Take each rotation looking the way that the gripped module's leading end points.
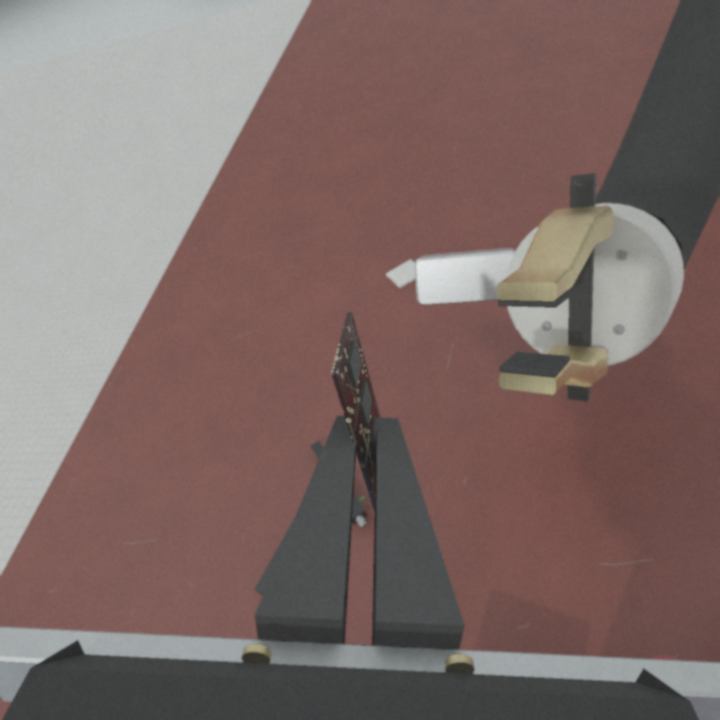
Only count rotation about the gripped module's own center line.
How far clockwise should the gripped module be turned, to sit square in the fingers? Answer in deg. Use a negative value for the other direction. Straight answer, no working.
14.5

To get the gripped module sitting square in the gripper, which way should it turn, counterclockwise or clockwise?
clockwise
